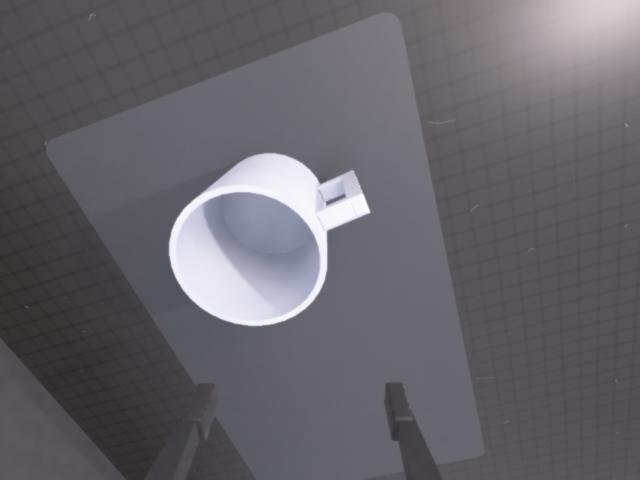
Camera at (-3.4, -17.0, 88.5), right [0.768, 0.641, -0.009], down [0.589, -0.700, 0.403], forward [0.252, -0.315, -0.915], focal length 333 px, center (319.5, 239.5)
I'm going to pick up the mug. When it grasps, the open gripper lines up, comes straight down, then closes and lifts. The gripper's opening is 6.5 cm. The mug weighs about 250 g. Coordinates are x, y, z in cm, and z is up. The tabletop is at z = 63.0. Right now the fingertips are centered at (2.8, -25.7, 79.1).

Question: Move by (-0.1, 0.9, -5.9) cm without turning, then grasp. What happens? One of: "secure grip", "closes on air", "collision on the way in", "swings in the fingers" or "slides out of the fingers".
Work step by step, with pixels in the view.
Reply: Open fingertips: (256, 293) and (377, 293)
Their height above the table: 10.2 cm
Way in: clear.
Between the pads: nothing. They close 0.8 cm short of it.
Answer: closes on air

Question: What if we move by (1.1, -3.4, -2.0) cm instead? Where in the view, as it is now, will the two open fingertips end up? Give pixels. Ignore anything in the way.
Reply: (210, 408) and (344, 408)

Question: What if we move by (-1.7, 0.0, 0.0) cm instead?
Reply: (179, 372) and (351, 371)
